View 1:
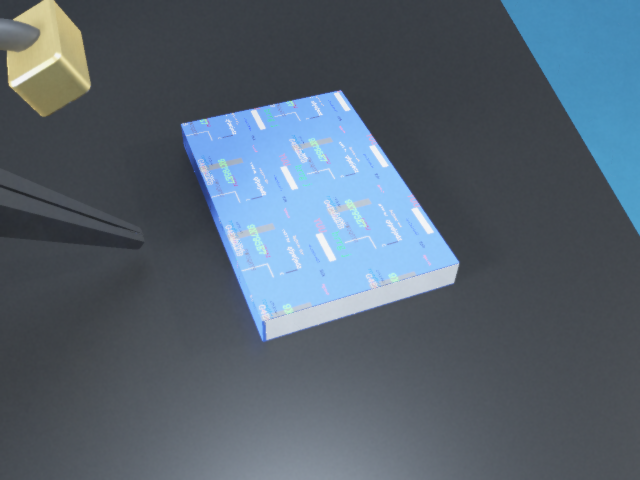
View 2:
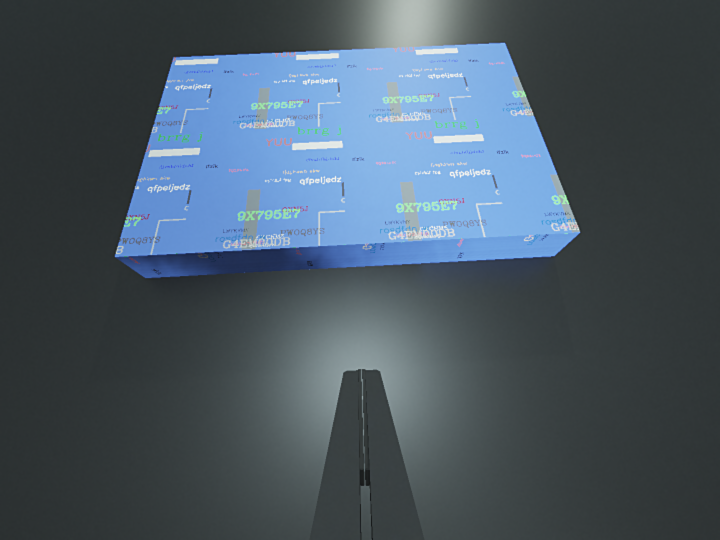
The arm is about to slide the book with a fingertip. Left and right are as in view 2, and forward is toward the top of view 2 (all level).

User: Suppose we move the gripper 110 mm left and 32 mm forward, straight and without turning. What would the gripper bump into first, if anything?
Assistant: Nothing

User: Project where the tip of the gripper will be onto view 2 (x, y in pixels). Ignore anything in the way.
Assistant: [81, 291]
